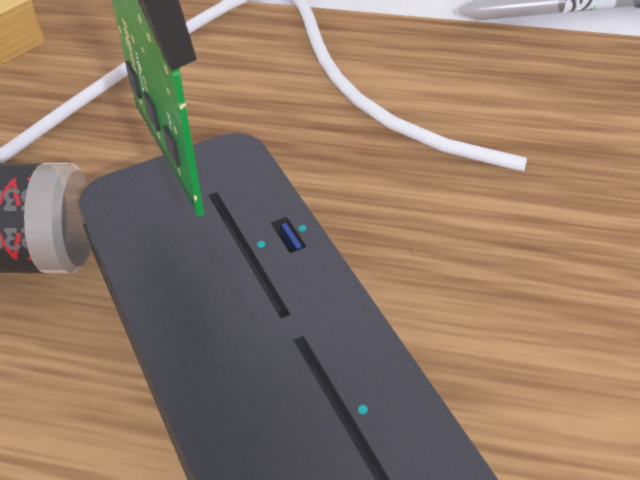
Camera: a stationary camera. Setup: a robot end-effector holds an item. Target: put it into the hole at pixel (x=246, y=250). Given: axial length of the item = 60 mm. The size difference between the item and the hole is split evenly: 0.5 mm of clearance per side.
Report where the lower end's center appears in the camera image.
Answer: x=167, y=156
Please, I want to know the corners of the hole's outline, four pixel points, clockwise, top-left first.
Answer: x=207, y=195, x=217, y=191, x=290, y=314, x=280, y=318
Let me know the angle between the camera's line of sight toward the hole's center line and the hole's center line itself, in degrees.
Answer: 42
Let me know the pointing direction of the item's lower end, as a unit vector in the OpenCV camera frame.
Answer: [0.01, 0.68, 0.73]
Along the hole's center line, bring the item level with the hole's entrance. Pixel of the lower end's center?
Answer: x=181, y=218
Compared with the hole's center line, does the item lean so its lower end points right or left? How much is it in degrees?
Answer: 1° left
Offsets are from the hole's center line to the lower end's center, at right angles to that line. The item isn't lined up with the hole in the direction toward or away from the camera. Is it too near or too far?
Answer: Too far
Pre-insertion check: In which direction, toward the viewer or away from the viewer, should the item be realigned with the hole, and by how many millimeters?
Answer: Toward the viewer, 15.9 mm
